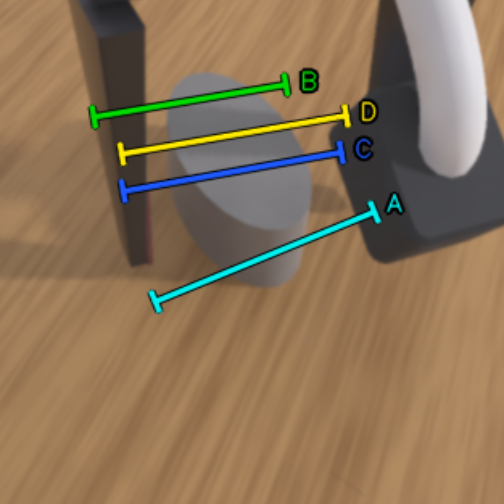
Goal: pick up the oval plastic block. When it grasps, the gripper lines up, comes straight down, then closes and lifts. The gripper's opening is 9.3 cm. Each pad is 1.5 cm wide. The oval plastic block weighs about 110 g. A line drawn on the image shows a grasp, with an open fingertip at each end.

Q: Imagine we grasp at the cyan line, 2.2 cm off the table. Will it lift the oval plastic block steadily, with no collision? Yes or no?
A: No
